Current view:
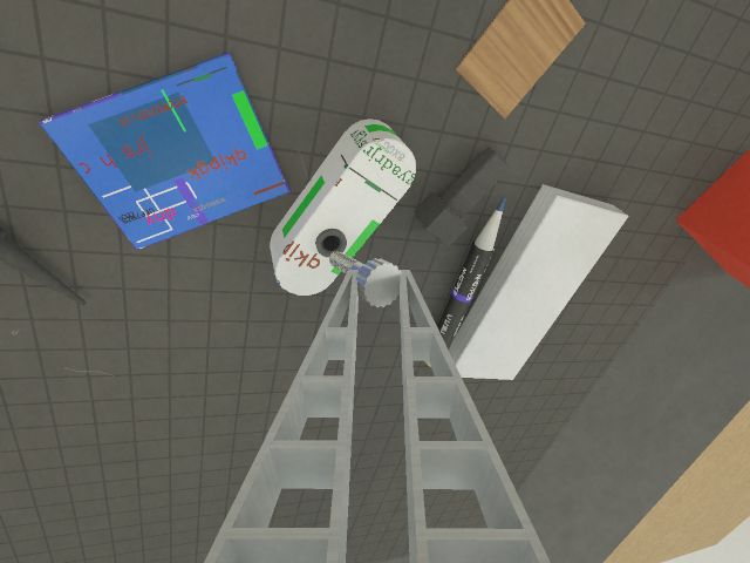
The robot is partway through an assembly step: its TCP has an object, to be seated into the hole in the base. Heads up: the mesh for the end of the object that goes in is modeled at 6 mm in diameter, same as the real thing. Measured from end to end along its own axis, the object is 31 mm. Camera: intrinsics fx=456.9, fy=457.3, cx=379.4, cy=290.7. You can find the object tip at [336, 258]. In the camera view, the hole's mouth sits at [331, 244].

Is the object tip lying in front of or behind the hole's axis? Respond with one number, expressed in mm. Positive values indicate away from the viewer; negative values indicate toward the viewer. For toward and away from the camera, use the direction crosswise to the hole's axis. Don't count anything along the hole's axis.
-0.7
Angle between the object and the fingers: 37°
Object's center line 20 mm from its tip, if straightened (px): [348, 292]
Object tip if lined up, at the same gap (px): [337, 259]
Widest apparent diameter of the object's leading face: 16 px
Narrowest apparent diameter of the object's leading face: 13 px
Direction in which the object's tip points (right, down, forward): [-0.54, -0.32, 0.78]
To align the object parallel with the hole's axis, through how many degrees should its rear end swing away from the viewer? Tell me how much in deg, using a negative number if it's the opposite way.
+10
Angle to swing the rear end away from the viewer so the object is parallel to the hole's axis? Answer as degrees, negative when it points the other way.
+10
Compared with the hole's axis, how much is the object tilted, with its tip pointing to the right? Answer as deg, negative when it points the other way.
-20
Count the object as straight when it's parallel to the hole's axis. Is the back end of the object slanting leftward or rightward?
It slants rightward.
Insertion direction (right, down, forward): [-0.28, -0.60, 0.75]
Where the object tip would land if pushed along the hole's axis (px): [330, 243]
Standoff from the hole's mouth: 10.5 mm
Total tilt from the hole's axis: 22°
